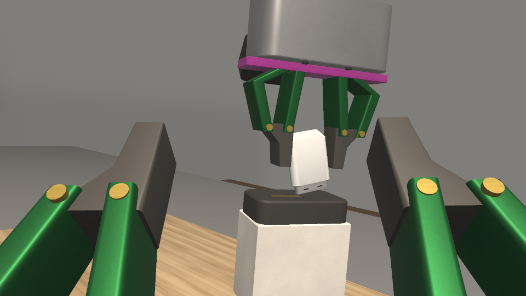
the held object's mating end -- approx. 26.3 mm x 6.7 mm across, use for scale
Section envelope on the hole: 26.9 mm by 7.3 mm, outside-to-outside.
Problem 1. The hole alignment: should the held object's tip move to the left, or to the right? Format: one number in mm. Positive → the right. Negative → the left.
-19

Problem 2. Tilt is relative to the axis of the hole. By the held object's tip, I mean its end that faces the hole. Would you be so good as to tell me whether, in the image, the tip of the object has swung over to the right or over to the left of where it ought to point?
It has swung 11° over to the right.

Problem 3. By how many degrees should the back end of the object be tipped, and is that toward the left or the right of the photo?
11°, toward the right.

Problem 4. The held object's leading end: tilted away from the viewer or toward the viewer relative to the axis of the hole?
Away

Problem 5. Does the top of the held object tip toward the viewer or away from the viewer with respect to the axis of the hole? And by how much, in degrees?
6° toward

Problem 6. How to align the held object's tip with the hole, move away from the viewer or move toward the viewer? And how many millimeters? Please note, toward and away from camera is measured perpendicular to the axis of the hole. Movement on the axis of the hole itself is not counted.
Unclear from this view: somewhere between 5 mm toward and 12 mm away. I'd look again from closer, or from another side.

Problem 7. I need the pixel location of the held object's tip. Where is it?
(311, 190)

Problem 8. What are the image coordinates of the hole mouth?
(286, 195)

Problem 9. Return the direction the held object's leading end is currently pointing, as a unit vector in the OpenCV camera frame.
[0.13, 0.98, 0.15]

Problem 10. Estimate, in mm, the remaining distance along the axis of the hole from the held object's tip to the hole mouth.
7 mm

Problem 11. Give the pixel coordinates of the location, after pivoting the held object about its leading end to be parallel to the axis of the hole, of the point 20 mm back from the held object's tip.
(313, 164)

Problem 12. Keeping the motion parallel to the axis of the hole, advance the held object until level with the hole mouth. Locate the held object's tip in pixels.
(310, 199)

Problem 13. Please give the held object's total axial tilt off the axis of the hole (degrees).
13
